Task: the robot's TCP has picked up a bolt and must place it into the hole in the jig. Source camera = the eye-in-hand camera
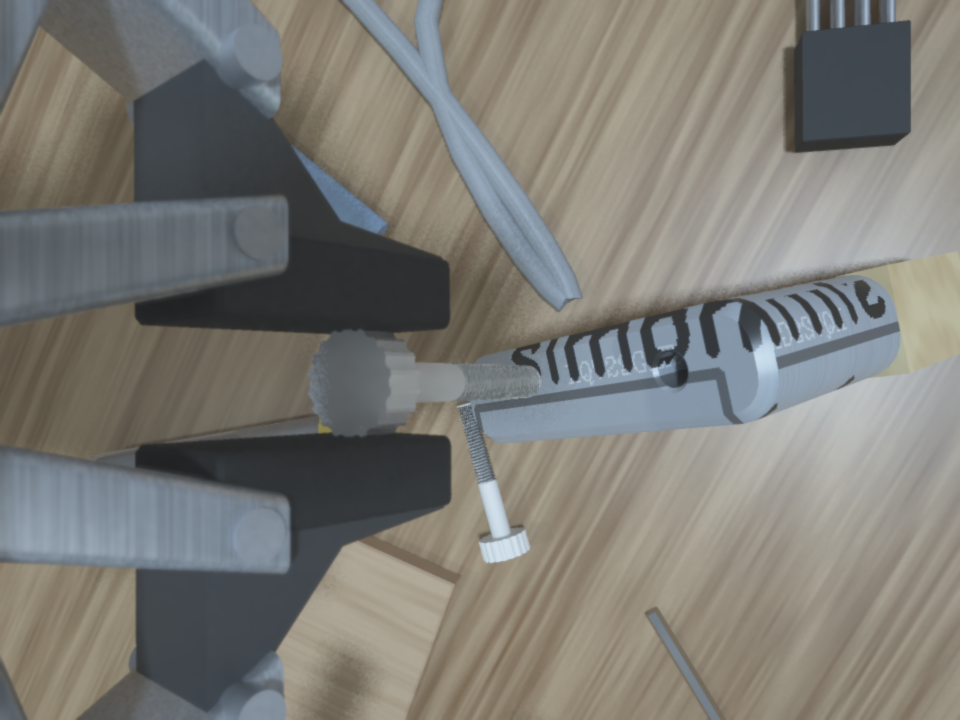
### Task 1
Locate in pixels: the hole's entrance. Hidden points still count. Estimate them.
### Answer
[670, 370]

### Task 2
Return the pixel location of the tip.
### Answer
[527, 381]

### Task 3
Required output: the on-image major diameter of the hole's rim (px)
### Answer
37 px

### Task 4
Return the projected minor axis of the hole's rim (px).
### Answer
29 px

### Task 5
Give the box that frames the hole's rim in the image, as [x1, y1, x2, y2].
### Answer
[655, 352, 685, 388]

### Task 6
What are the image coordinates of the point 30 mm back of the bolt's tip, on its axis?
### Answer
[401, 382]

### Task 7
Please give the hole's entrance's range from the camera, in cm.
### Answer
12.4 cm

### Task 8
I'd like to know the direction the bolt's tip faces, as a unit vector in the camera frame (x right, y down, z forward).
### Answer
[0.53, 0.00, 0.85]

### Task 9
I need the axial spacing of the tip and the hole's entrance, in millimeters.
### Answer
21.3 mm

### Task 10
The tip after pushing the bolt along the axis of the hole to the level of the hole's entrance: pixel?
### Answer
[621, 358]

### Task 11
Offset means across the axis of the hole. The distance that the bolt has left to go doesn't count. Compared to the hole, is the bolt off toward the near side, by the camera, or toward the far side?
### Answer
Toward the far side, 9.2 mm.

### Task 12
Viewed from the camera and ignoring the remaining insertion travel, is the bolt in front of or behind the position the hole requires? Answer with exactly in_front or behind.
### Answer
behind

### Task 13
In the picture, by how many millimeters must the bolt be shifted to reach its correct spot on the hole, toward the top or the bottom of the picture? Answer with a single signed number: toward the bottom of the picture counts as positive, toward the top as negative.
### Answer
+3.9 mm

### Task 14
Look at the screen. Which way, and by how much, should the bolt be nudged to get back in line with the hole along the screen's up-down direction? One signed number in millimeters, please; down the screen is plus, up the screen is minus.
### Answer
+3.9 mm

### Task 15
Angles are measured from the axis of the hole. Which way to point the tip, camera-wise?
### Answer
Toward the camera.

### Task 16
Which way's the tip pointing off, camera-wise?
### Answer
Away from the camera.

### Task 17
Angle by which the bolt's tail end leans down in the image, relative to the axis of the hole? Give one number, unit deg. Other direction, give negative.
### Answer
-6.0

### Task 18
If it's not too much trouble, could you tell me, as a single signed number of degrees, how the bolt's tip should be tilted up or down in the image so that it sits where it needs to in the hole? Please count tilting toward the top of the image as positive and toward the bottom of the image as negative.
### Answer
+6.0°

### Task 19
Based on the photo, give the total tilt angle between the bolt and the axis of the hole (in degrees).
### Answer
21.8°

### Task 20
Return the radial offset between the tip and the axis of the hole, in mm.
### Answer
10.0 mm
